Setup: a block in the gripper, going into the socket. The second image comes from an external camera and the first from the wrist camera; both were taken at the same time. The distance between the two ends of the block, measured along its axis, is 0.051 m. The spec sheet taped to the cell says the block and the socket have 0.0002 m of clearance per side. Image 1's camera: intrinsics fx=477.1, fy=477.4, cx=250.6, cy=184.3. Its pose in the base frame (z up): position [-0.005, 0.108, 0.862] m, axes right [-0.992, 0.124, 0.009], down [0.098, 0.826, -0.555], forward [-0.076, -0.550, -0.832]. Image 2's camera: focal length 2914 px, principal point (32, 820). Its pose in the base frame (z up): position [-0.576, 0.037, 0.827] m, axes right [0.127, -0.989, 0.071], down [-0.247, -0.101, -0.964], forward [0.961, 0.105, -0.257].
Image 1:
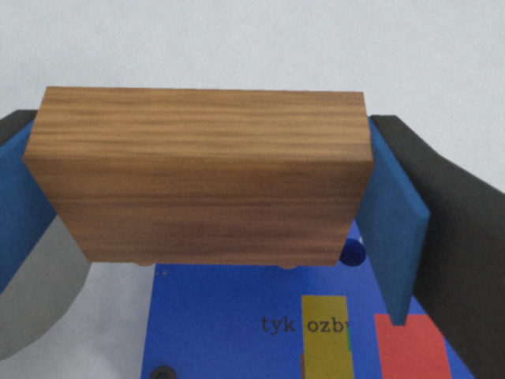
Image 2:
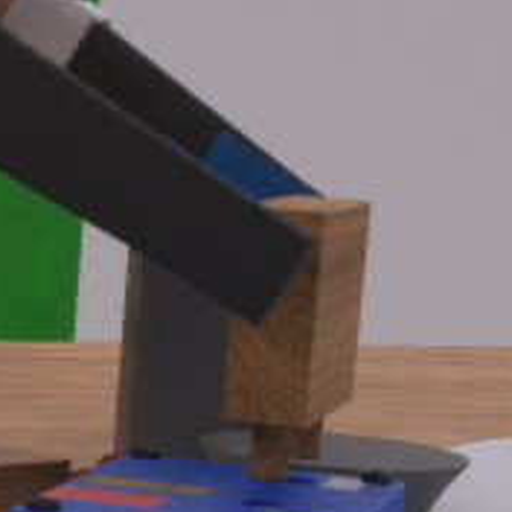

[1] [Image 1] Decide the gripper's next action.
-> Move the block 16.9 mm to the right and 2.4 mm away from the viewer. Then slide it straight in.

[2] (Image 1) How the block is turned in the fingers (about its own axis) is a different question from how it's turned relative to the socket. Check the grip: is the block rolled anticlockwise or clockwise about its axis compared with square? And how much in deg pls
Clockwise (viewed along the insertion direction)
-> 0.0°
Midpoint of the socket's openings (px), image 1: (282, 251)
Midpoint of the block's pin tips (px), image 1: (216, 254)
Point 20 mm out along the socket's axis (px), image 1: (288, 212)
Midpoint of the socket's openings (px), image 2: (279, 492)
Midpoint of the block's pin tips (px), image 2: (284, 467)
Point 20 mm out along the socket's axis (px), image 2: (289, 386)
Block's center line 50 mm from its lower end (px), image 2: (308, 207)
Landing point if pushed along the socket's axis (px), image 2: (283, 479)
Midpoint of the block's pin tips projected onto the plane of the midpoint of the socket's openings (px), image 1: (217, 258)
